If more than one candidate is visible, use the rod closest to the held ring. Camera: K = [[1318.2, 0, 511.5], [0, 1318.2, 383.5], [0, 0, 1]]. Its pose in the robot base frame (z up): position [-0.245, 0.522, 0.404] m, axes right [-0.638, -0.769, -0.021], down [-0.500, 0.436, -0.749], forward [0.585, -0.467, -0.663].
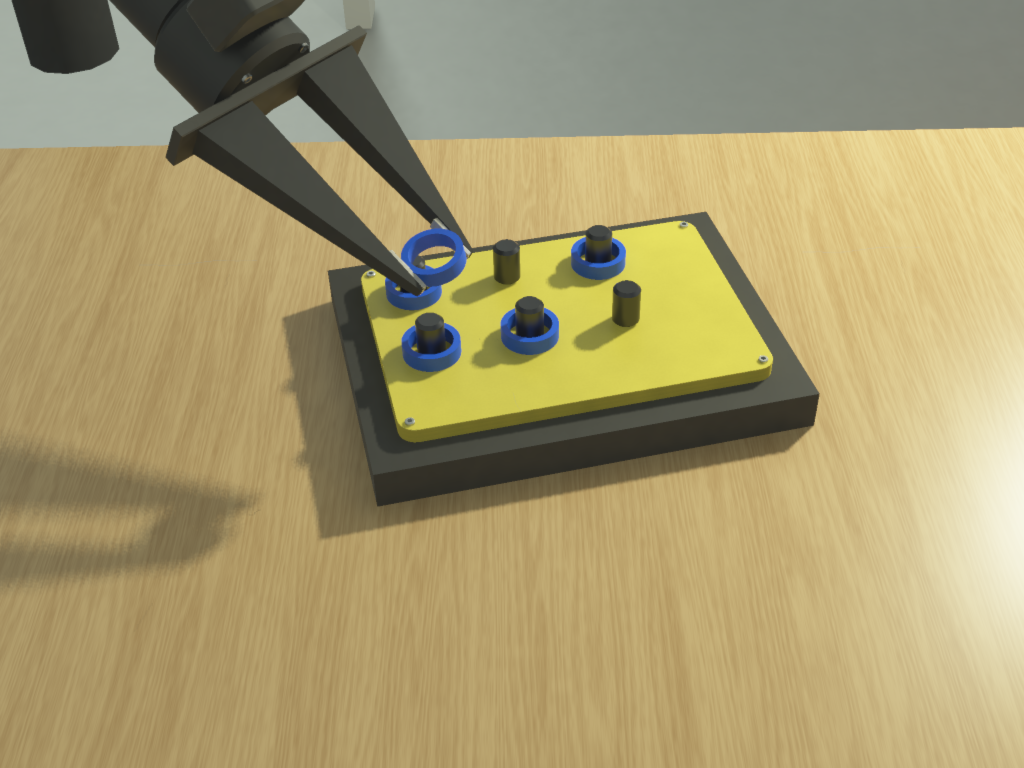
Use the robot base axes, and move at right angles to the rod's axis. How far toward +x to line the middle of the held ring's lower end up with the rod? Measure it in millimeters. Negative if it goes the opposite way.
7
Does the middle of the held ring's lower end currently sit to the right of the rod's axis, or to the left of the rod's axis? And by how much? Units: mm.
right, 5 mm
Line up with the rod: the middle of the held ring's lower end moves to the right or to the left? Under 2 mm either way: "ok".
left
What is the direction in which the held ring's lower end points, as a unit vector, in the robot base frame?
[0.04, -0.22, -0.98]
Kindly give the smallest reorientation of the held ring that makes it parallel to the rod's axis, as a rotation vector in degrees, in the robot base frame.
[13, 2, 0]
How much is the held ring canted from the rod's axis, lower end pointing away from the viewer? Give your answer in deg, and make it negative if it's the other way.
9
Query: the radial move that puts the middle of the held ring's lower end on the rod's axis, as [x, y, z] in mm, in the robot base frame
[7.0, 1.1, 0.0]
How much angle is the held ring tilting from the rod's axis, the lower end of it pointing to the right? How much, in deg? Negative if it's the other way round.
9
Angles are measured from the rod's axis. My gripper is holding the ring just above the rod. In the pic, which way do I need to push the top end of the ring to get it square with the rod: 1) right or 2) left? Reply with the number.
1
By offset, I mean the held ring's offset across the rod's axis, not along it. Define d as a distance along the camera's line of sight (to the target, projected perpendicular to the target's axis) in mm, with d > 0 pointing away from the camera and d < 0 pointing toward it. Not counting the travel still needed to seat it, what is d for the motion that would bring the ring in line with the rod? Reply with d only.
5
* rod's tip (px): (429, 319)
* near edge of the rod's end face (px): (429, 326)
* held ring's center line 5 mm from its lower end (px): (433, 256)
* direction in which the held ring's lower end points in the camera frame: [0.16, 0.62, 0.77]
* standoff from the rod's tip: 35 mm
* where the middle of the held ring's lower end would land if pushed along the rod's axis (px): (440, 325)
